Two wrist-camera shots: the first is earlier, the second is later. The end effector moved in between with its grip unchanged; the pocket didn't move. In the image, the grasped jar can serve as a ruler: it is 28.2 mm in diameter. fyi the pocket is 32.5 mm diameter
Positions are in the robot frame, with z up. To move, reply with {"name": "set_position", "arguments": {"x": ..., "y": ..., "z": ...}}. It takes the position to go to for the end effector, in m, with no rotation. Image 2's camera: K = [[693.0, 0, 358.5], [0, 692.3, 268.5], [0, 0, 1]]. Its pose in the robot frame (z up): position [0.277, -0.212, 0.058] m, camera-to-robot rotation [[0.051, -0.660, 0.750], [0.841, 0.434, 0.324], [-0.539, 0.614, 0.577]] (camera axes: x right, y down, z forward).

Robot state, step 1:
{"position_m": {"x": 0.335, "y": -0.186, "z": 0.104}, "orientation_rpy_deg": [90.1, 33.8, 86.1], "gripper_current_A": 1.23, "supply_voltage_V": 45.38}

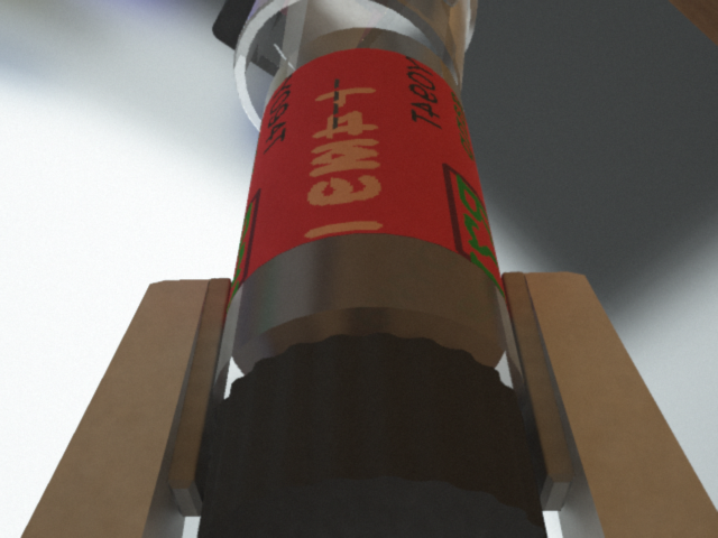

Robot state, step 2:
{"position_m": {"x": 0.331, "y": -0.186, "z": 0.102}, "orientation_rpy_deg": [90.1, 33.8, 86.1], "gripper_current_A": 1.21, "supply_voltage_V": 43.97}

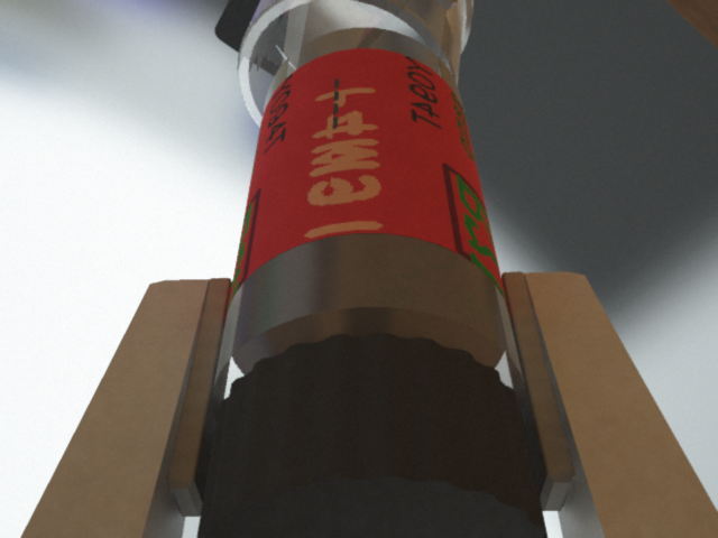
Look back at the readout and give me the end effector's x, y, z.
{"x": 0.331, "y": -0.186, "z": 0.102}
